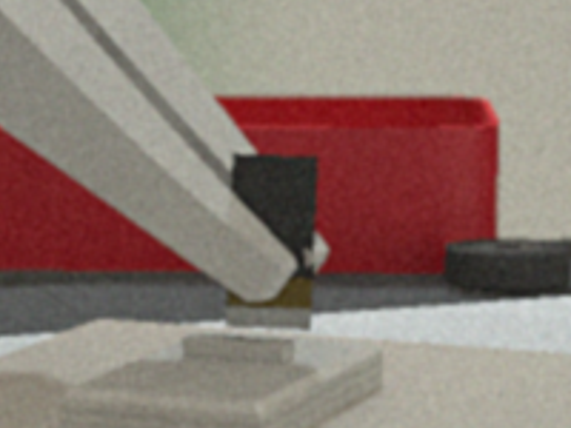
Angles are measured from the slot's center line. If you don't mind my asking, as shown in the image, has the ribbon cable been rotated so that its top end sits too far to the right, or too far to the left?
Its top end sits 2.3° too far to the right.
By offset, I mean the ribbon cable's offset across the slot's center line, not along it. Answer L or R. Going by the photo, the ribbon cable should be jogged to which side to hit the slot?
L
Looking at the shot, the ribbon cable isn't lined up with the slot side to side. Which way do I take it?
Left
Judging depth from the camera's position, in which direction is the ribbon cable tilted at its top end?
Away from the camera's position
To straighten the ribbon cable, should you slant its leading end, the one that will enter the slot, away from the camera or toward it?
away
